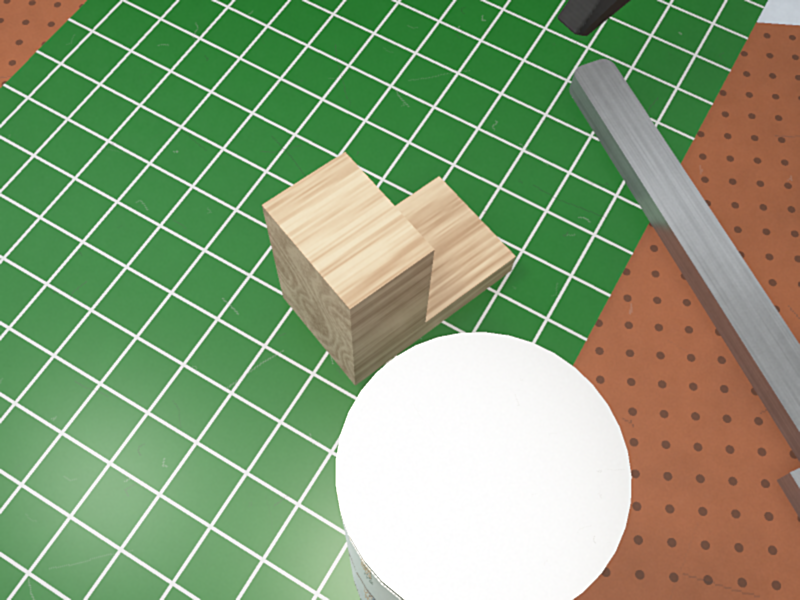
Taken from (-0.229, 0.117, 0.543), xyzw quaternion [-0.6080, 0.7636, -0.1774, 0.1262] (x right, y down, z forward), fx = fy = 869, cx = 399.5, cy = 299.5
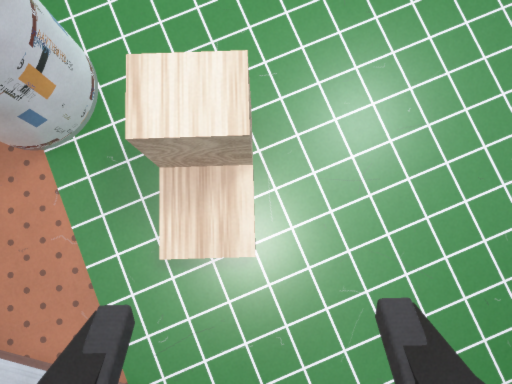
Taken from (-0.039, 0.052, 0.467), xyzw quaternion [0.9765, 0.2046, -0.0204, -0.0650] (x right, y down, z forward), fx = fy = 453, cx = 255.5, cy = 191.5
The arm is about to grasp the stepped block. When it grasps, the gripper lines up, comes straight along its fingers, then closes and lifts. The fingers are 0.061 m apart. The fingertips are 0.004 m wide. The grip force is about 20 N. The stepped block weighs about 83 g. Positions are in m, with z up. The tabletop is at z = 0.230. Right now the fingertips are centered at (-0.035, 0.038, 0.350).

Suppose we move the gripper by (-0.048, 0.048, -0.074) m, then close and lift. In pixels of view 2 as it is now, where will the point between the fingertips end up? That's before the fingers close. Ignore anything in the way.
(199, 138)

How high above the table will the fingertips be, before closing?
0.046 m

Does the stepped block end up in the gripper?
Yes.
